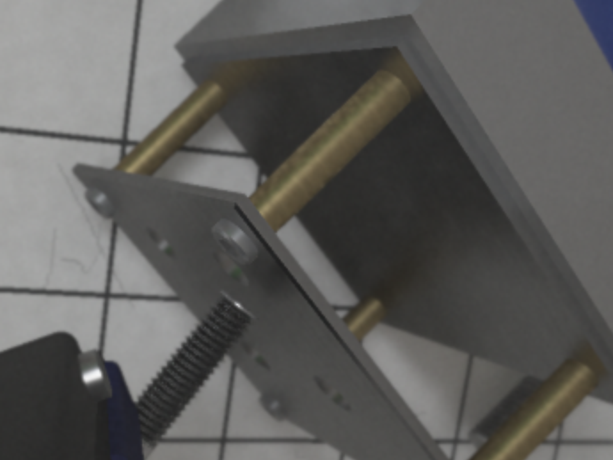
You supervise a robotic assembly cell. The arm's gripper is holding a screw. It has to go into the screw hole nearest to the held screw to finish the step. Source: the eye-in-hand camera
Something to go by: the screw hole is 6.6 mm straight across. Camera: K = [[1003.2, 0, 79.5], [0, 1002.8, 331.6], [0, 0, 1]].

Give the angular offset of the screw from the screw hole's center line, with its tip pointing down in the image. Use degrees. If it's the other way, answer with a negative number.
-7

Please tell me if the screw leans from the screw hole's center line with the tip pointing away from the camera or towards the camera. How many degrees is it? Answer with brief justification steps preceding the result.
If it were straight, the screw would be seen about 78° from end-on
It's seen about 91° from end-on
Its rear end leans 91 - 78 = 13° away from the camera, so its tip points towards the camera
So: towards, 13 degrees

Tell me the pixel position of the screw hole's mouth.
(229, 266)

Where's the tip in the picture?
(240, 304)

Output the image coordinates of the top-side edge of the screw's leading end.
(221, 289)

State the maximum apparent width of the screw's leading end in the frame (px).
47 px

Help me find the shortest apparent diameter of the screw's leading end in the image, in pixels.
1 px

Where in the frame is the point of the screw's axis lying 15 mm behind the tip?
(164, 398)

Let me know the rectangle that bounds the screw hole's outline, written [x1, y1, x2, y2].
[210, 247, 249, 285]

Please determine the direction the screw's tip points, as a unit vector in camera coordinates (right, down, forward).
[0.61, -0.78, -0.14]

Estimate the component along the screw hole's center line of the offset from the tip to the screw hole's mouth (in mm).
2.2 mm

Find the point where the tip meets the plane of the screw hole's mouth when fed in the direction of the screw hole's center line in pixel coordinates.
(253, 291)
